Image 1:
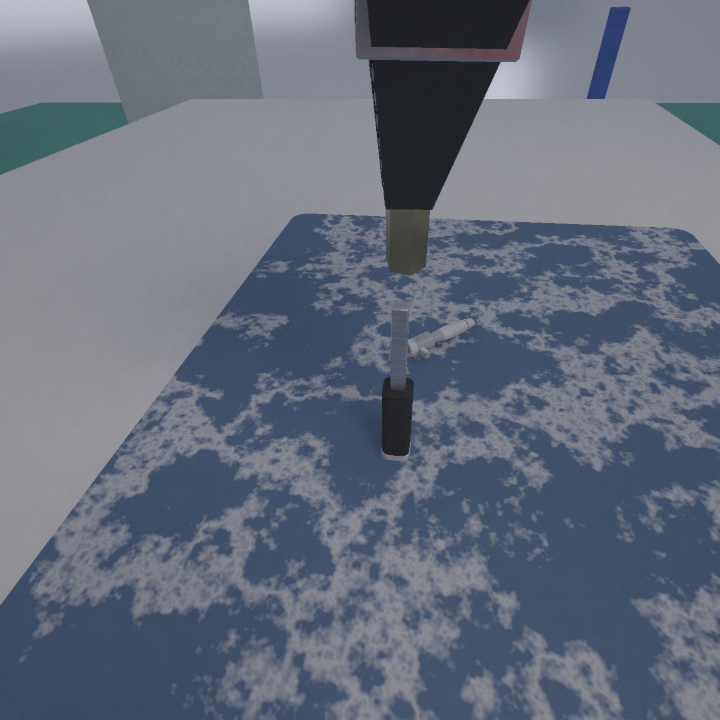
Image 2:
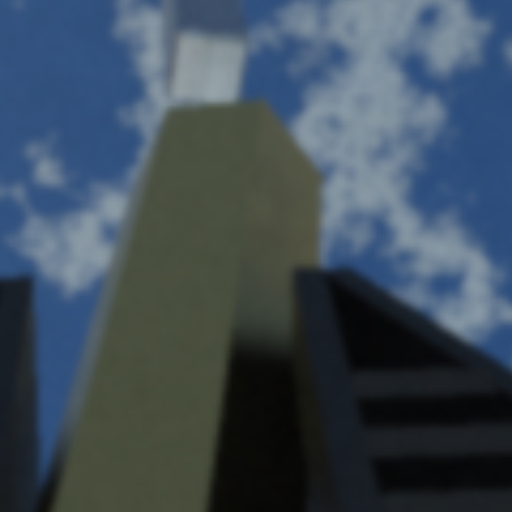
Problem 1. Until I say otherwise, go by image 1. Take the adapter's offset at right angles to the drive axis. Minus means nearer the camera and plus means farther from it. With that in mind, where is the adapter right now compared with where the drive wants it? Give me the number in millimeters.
+0.8 mm
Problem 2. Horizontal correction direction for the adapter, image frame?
left
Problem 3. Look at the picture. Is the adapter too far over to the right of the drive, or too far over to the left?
right
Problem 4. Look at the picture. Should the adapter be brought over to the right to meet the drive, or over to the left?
left
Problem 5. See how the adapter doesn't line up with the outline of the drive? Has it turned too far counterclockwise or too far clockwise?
clockwise
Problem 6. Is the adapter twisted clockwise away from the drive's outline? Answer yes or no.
Yes
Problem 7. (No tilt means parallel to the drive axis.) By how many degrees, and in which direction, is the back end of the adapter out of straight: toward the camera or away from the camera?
8°, toward the camera
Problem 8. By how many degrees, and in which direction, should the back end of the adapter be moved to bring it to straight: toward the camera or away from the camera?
8°, away from the camera
